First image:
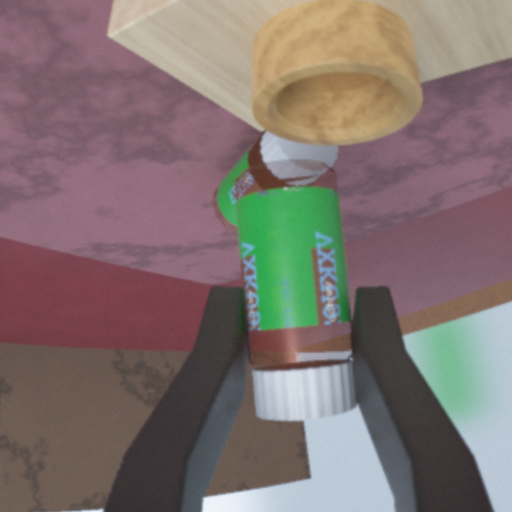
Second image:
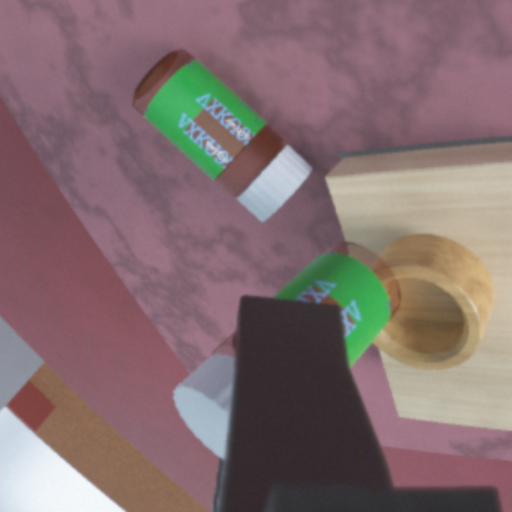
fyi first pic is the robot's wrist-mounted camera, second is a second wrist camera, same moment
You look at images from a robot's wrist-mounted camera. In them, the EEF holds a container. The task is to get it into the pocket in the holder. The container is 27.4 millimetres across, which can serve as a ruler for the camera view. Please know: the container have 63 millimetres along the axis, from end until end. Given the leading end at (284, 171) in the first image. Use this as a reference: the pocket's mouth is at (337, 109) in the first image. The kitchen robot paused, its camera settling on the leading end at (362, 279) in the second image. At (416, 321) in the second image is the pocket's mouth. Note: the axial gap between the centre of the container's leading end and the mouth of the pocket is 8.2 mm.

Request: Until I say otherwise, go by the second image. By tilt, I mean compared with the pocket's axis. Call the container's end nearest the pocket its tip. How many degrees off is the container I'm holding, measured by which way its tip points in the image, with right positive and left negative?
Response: 7°
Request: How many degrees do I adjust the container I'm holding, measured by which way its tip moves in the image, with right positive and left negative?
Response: -7°
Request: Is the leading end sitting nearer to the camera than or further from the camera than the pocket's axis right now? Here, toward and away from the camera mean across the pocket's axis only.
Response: Nearer
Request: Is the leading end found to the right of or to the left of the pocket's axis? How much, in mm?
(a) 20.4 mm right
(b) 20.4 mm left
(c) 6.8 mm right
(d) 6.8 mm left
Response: b
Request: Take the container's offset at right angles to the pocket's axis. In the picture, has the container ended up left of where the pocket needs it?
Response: Yes
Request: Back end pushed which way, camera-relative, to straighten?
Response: Toward the camera.
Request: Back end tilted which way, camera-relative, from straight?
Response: Away from the camera.
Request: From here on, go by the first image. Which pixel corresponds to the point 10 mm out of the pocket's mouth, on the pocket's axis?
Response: (340, 146)
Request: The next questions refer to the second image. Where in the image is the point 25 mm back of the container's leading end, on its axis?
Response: (312, 331)
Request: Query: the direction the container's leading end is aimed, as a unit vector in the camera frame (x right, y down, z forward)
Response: [0.63, -0.51, 0.59]
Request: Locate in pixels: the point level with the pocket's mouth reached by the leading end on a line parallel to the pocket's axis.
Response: (373, 263)
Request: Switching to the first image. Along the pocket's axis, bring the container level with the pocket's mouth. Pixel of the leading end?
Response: (284, 144)
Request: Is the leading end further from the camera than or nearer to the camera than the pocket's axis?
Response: Further
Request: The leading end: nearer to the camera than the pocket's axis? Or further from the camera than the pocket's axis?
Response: Further
